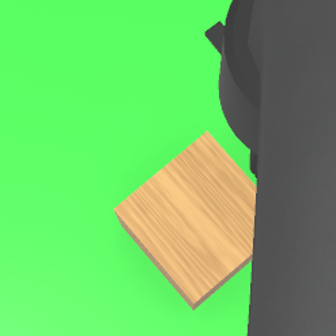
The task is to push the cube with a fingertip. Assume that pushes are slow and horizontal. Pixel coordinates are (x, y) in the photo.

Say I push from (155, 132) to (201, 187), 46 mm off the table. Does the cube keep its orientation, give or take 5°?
No.
